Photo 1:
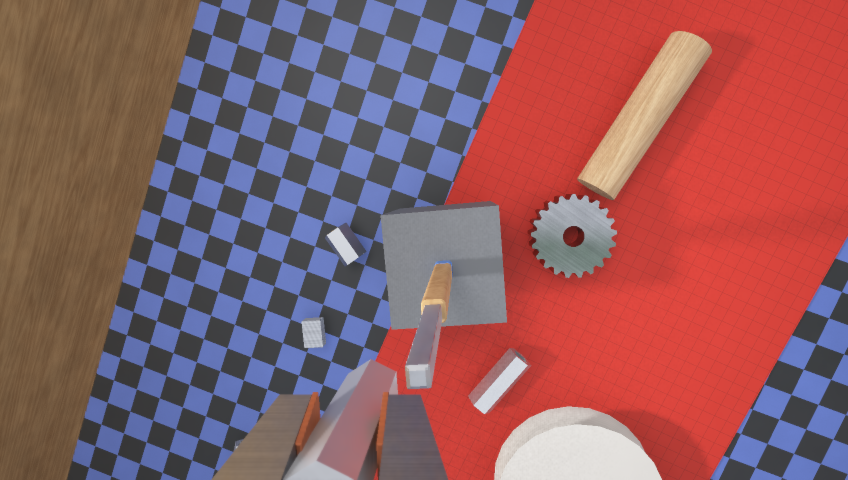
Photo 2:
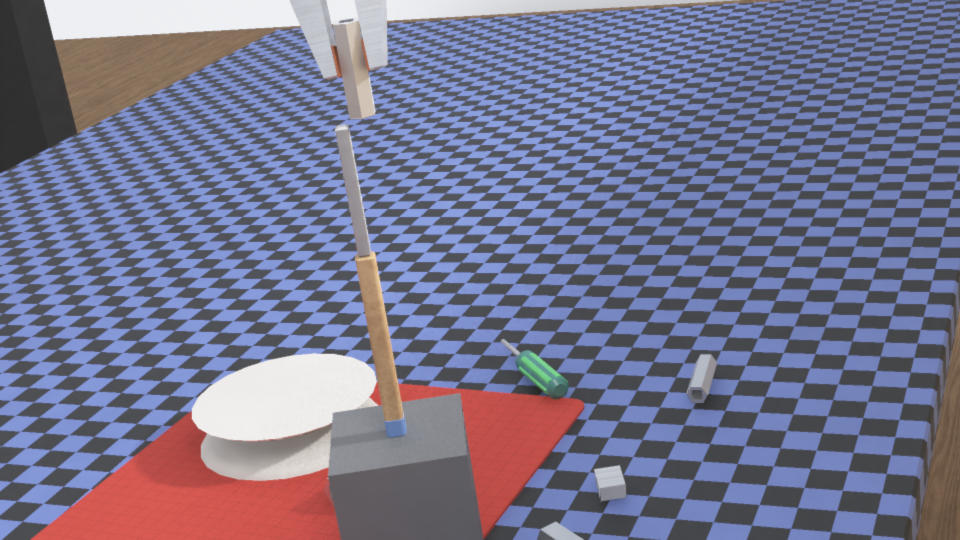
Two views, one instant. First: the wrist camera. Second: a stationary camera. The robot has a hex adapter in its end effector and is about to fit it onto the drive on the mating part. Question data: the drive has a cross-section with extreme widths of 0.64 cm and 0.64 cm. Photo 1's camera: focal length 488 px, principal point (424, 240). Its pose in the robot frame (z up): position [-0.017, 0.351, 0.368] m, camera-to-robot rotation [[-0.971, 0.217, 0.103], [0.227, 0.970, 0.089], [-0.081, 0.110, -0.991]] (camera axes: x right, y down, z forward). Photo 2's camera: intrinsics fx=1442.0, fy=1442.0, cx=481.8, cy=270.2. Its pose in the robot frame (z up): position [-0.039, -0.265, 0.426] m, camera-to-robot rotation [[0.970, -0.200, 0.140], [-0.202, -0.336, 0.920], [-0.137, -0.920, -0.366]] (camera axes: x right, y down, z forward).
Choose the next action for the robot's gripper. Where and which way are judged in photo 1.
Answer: Shift the hex adapter 9.9 mm to the right and 4.1 mm toward the viewer. Then guide it straight on.
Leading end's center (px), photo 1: (373, 385)
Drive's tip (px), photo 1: (417, 378)
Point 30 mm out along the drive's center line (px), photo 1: (403, 439)
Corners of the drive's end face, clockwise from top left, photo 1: (406, 369), (427, 368), (428, 387), (408, 388)
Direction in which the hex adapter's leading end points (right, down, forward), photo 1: [0.08, -0.11, 0.99]
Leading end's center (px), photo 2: (362, 115)
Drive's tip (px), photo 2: (341, 125)
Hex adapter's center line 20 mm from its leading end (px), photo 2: (355, 73)
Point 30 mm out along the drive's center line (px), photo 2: (330, 63)
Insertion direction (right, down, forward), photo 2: [0.14, 0.92, 0.37]
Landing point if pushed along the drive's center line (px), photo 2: (363, 122)
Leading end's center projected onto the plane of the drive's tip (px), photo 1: (376, 379)
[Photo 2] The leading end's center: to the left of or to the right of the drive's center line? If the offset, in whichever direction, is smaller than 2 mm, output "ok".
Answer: Right
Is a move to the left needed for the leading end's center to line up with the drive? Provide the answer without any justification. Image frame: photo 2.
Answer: Yes
